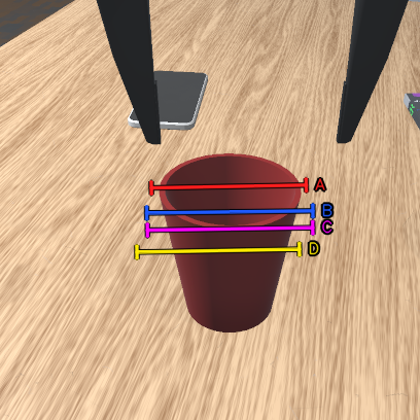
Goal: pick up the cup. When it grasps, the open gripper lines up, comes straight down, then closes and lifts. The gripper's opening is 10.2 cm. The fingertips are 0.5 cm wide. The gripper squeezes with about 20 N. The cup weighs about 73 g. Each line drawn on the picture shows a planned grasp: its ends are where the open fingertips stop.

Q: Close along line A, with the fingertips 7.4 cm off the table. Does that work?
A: No
